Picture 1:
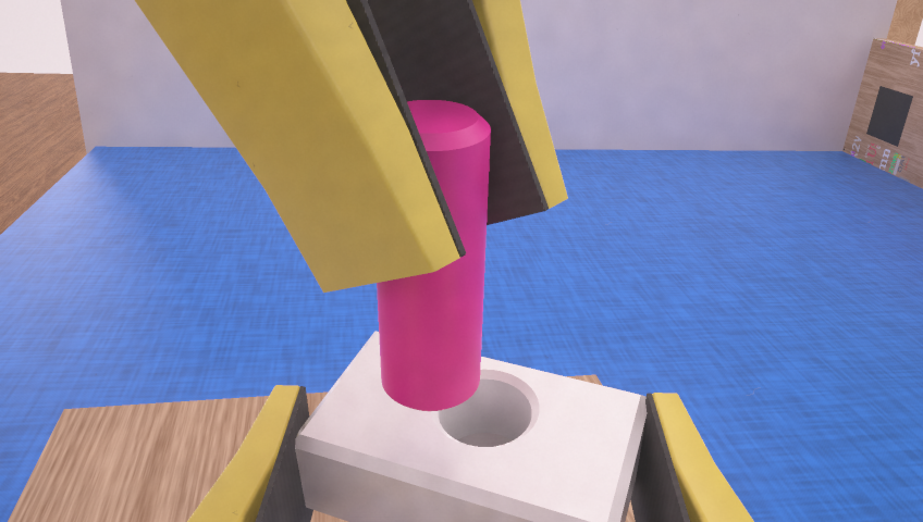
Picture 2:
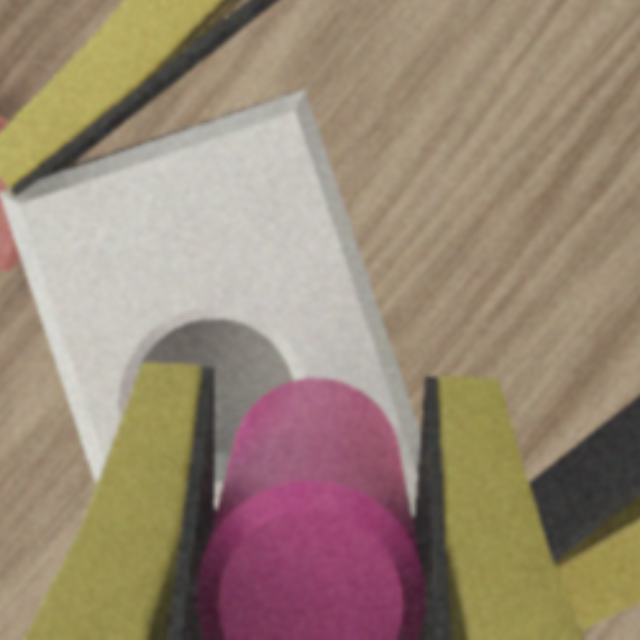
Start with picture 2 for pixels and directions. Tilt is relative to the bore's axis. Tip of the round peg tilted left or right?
Right
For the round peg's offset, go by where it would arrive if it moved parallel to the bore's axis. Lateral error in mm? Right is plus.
9 mm
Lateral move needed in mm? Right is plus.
-9 mm
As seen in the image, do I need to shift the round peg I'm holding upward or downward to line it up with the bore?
upward
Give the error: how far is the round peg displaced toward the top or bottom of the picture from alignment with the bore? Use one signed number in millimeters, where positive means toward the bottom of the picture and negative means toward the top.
+3 mm
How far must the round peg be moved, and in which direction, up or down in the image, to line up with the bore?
3 mm up
